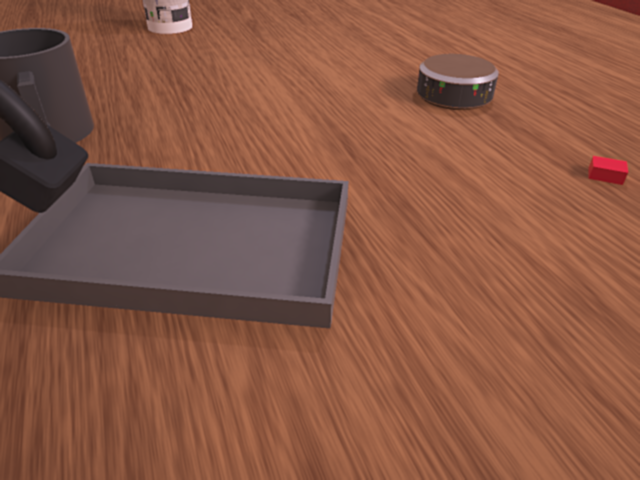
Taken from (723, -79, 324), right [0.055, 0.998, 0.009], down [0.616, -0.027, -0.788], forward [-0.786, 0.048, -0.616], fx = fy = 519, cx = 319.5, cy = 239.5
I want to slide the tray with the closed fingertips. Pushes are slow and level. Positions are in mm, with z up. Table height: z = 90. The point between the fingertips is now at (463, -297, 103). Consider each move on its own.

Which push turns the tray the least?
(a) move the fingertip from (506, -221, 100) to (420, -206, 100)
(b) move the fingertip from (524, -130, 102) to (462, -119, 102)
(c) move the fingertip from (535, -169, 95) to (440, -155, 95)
(c)

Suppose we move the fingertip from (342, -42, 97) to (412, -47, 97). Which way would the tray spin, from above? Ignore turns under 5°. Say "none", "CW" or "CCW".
CW

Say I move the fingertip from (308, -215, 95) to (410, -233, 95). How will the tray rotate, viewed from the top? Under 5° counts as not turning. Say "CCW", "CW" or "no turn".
CCW

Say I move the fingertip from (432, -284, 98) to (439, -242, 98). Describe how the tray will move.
It slides along with almost no turn.

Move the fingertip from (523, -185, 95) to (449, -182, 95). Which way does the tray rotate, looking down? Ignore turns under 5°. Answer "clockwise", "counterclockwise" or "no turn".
clockwise

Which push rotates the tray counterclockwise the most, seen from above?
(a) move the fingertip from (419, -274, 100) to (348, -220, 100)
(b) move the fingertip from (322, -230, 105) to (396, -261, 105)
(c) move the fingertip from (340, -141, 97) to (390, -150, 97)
(b)

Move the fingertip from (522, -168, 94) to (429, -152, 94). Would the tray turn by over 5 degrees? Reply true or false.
false
